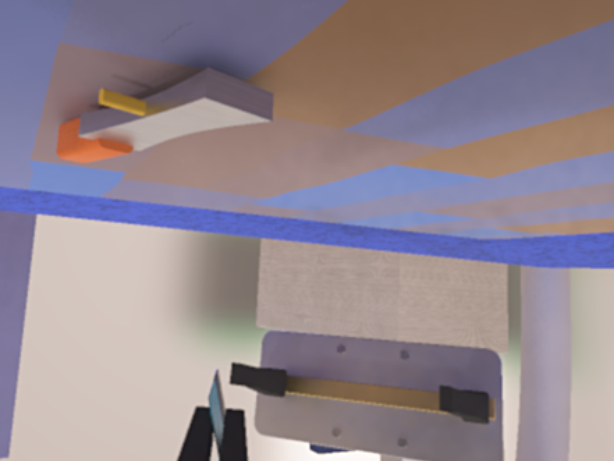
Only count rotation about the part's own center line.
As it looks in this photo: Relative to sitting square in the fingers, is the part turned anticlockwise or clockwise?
anticlockwise
